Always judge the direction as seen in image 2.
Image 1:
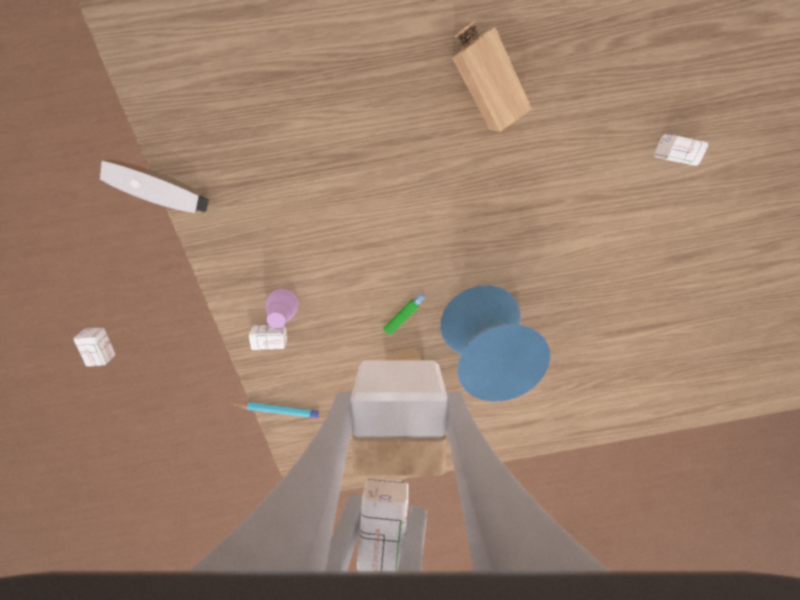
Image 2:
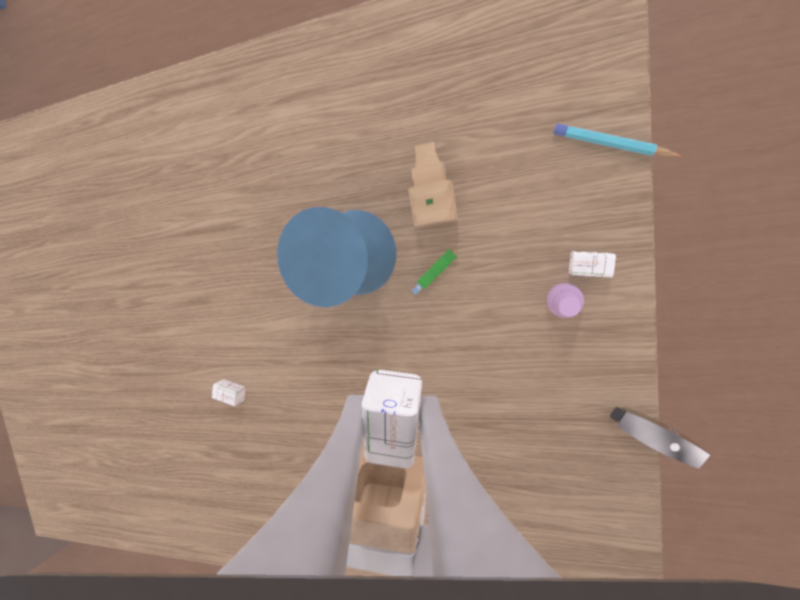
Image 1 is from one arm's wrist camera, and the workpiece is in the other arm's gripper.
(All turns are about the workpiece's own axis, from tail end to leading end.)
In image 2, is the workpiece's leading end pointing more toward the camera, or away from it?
Away

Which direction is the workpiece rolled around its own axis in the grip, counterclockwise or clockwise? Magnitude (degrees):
Clockwise, 9 deg
